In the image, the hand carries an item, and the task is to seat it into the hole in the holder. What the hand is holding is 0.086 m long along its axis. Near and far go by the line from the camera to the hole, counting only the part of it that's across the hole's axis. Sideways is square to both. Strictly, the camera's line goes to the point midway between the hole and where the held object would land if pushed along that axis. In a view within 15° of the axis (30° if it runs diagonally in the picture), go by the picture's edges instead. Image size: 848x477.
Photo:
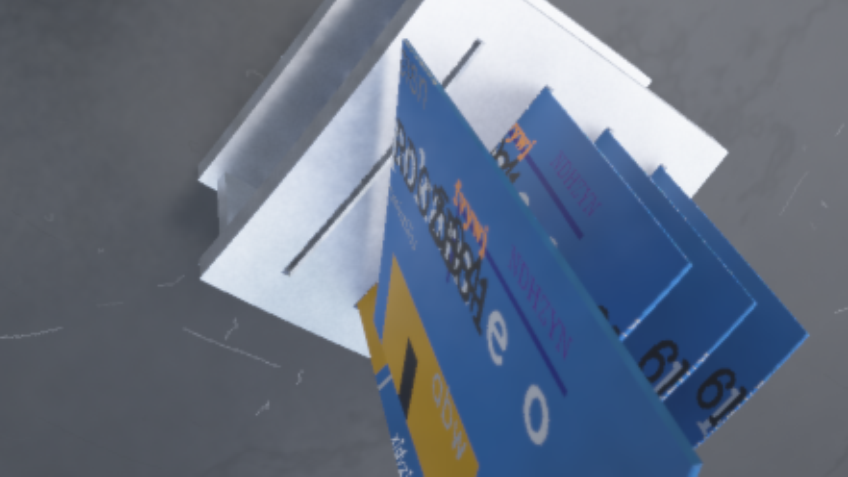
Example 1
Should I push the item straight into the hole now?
Not yet. Roll the item 34 degrees clockwise, as seen from its back end. Then guide it straight in.
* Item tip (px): [390, 192]
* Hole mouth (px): [380, 165]
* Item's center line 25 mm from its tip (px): [431, 281]
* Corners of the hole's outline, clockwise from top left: [472, 45], [478, 49], [293, 270], [288, 267]
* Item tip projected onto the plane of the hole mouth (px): [380, 166]
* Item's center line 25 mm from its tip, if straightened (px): [426, 286]
